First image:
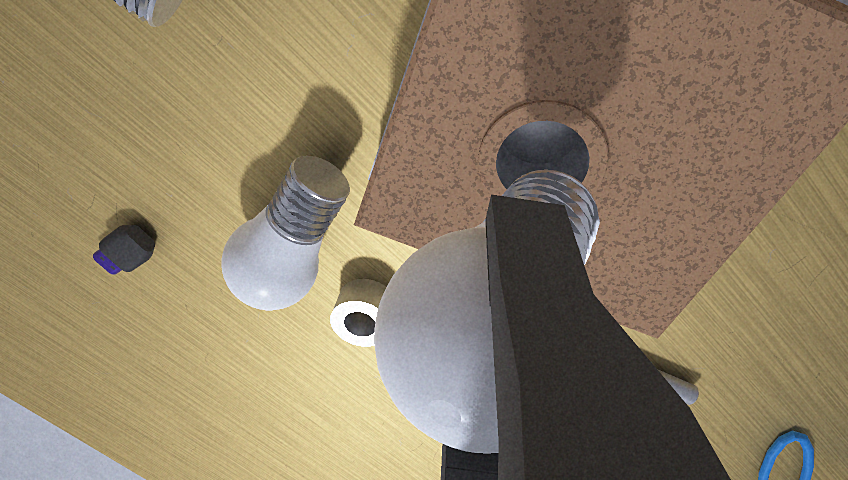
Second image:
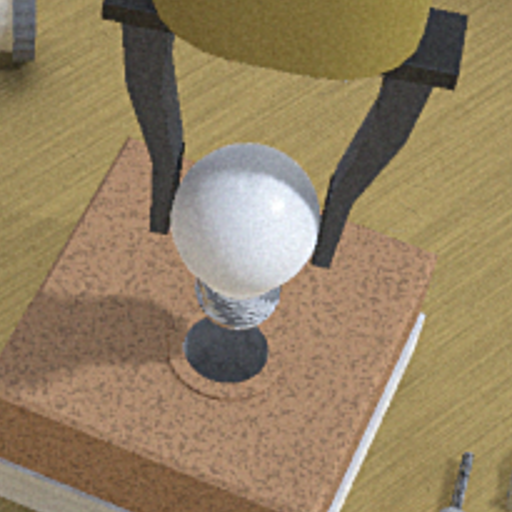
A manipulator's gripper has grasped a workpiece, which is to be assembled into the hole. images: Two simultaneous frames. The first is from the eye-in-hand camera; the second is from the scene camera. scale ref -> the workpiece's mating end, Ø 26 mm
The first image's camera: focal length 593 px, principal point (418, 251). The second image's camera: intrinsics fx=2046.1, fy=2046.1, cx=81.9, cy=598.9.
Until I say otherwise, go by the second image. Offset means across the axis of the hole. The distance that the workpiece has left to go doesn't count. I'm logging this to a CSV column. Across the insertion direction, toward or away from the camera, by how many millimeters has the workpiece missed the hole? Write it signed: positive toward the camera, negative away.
-1.3
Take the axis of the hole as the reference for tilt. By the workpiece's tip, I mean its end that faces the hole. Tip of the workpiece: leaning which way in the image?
Right
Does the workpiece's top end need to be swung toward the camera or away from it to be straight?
The top end needs to be swung away from the camera.
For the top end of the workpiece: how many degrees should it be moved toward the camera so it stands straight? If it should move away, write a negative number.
-16°
